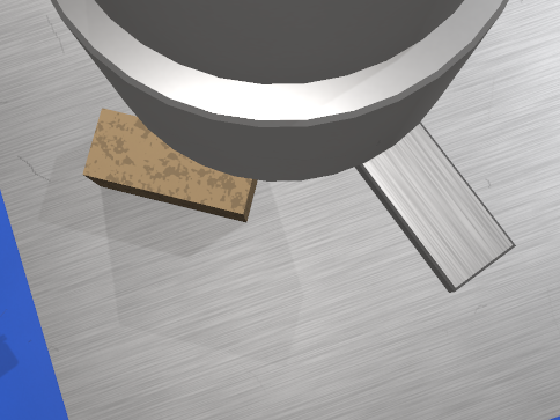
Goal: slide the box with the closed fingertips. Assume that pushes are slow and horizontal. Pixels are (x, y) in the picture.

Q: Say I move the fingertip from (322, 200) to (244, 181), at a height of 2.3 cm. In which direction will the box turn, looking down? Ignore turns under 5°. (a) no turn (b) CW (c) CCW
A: a
